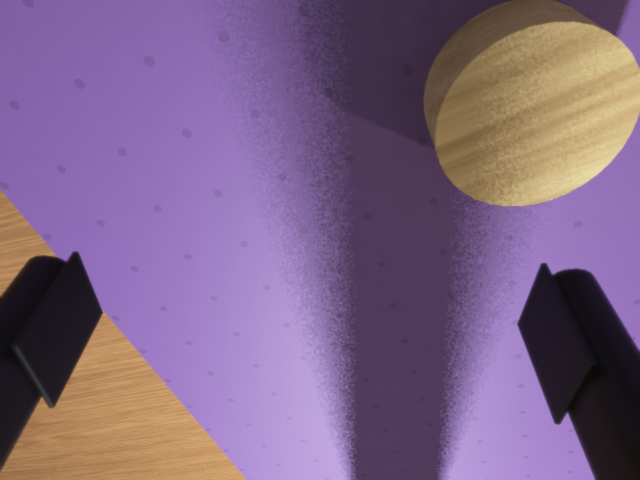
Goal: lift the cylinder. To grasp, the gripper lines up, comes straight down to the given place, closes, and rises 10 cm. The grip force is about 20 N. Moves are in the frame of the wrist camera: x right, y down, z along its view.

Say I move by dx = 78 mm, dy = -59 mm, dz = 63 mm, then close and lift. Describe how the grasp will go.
It's held firmly, and lifts cleanly.

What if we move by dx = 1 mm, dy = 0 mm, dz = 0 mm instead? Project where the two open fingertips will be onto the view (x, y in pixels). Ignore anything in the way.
[95, 283] and [532, 294]

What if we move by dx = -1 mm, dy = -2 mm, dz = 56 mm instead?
[163, 263] and [455, 270]

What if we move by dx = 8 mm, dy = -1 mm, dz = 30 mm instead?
[166, 269] and [513, 278]

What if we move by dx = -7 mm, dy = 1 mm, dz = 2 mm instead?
[66, 285] and [495, 297]

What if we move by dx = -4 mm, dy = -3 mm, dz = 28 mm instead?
[121, 264] and [471, 273]

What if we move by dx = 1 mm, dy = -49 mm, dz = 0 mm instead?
[94, 79] and [531, 87]
